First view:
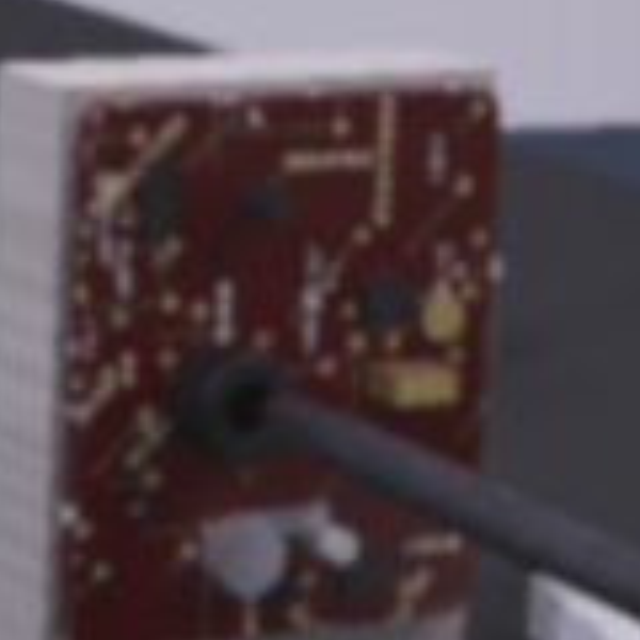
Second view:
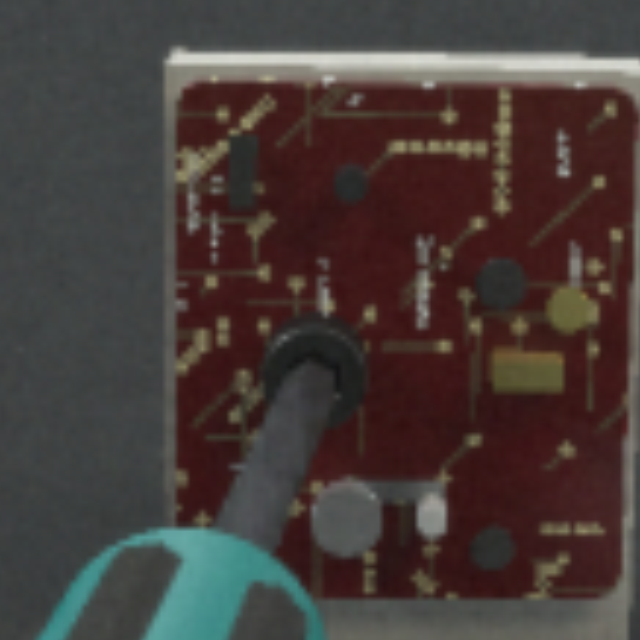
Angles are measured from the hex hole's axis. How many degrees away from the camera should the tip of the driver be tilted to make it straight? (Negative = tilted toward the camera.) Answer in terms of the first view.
-4°
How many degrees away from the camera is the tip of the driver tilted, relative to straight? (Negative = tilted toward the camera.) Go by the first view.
4°
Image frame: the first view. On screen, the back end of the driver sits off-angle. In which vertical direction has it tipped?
Down
